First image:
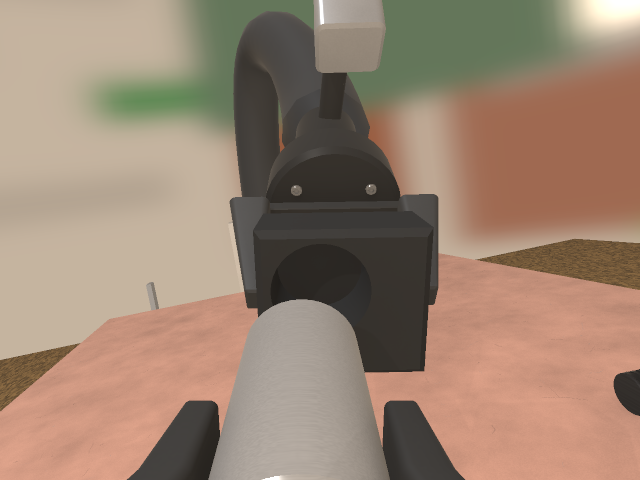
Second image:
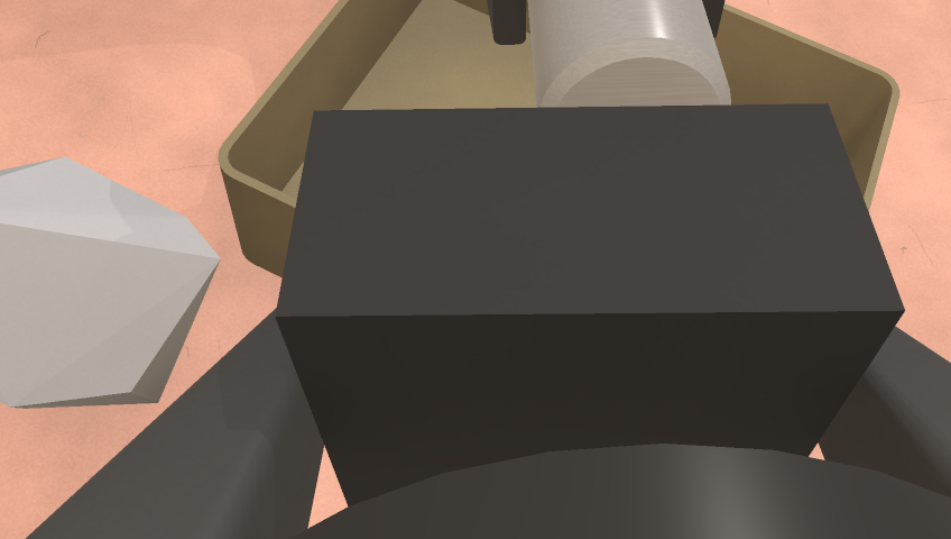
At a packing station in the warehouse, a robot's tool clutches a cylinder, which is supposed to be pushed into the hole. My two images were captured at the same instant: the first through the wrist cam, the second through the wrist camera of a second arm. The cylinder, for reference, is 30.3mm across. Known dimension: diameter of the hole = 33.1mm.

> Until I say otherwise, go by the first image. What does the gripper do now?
Shift the cylinder 5.9 mm to the right and 6.3 mm toward the viewer. Then slide it straight in.
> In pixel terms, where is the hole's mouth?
(321, 292)
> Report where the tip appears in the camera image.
(301, 346)
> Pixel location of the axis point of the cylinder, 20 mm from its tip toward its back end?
(300, 394)
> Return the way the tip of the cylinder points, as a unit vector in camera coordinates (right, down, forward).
[-0.03, -0.29, 0.96]
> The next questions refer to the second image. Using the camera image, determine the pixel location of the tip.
(634, 127)
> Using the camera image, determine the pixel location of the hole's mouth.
(614, 212)
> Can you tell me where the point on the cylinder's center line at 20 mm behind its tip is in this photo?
(620, 50)
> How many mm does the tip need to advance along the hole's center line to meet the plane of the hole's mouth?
23.4 mm
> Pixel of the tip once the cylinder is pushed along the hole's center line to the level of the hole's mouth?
(652, 242)
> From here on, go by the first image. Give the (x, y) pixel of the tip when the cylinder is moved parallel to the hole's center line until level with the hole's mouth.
(303, 310)
